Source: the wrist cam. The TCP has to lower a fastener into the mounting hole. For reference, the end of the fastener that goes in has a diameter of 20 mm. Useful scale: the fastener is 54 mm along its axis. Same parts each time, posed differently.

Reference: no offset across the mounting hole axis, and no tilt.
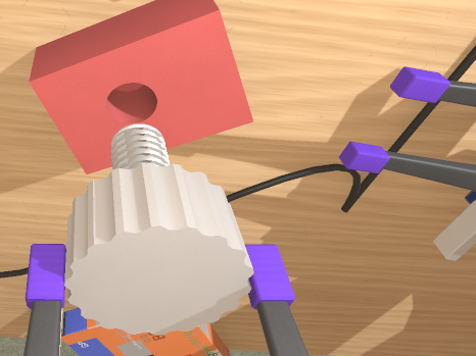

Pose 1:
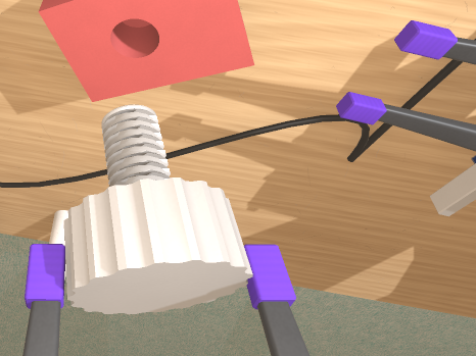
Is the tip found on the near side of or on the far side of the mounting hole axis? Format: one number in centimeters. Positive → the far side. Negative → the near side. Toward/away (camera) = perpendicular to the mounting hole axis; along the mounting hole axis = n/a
-0.04
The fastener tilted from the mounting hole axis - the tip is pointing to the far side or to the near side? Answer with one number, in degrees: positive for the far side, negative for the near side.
-7.8

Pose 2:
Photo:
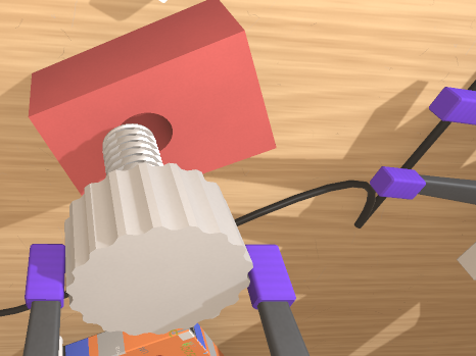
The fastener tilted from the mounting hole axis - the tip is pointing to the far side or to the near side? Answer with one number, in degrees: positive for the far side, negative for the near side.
0.0

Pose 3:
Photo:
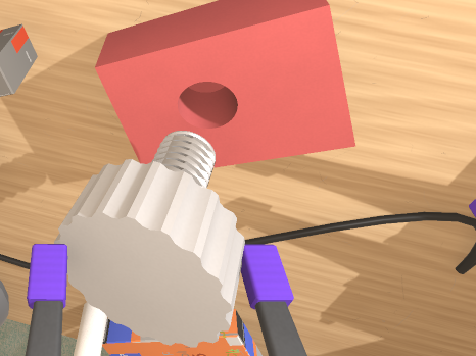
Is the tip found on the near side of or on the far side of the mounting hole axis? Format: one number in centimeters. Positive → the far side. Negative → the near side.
1.14
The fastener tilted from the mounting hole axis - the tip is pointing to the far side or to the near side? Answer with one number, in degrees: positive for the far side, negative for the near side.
2.0

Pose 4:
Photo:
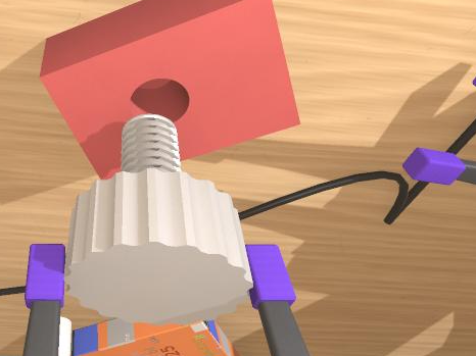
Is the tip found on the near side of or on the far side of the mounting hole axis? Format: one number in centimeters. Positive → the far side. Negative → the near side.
0.86
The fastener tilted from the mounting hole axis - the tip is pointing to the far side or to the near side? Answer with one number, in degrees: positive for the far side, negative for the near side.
-6.5

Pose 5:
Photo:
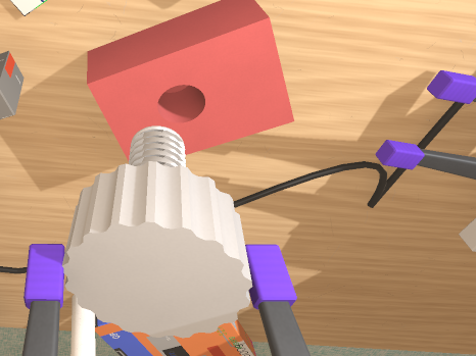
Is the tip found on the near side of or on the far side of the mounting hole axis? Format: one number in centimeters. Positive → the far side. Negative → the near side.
-1.11
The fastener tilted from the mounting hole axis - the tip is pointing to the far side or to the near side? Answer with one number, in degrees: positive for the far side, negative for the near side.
3.6
